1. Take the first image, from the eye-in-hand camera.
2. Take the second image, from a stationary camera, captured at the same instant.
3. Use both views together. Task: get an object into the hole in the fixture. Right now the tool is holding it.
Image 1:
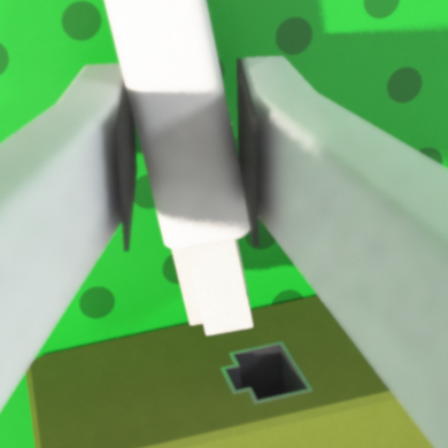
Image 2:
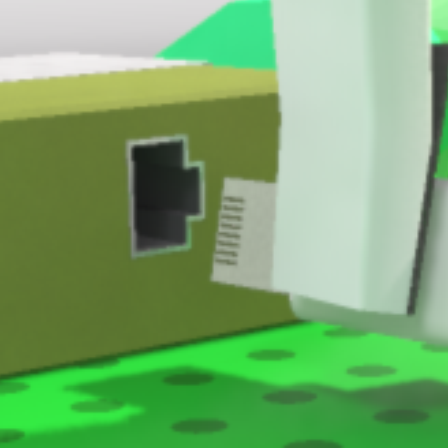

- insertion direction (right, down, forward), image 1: [0.14, 0.92, 0.35]
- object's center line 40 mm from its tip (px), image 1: [168, 49]
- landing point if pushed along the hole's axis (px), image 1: [234, 364]
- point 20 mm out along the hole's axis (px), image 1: [256, 248]
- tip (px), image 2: [238, 231]
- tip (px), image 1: [227, 310]
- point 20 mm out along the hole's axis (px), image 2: [266, 213]
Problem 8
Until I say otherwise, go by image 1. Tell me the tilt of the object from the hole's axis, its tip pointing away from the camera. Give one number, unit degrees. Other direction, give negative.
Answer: 1
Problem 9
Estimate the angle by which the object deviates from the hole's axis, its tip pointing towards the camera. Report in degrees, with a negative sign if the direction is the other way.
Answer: -1
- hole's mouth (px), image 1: [269, 371]
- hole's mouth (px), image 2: [159, 195]
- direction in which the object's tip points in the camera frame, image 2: [-0.65, -0.09, 0.75]
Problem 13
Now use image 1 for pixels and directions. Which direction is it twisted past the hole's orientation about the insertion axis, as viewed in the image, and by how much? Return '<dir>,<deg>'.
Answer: clockwise,12
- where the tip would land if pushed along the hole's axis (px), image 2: [190, 222]
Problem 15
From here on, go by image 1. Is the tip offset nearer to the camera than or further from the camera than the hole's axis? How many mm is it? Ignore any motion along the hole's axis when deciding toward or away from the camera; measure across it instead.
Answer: further, 2.6 mm
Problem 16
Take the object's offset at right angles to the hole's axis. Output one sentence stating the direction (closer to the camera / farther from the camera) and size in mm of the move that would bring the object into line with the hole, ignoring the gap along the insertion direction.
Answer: Move it 2.6 mm closer to the camera.
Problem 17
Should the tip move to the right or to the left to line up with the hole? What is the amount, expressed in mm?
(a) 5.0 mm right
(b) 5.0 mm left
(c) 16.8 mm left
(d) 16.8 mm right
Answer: a
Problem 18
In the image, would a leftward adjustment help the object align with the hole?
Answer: No
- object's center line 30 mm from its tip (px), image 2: [438, 260]
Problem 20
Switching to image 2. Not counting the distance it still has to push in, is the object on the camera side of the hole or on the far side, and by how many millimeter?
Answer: On the far side, 5.1 mm.
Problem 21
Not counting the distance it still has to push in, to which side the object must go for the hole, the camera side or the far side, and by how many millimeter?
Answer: To the camera side, 5.1 mm.
